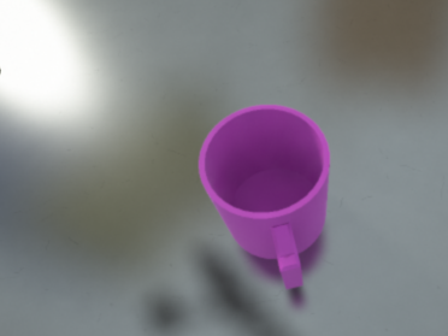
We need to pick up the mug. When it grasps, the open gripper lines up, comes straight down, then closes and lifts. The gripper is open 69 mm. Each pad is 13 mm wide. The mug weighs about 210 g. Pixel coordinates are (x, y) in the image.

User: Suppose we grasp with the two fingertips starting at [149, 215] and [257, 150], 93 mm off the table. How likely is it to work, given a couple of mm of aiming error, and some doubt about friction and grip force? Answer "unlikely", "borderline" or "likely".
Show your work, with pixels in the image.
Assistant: Way in: clear.
Between the pads: nothing. They close 10 mm short of it.
Answer: unlikely
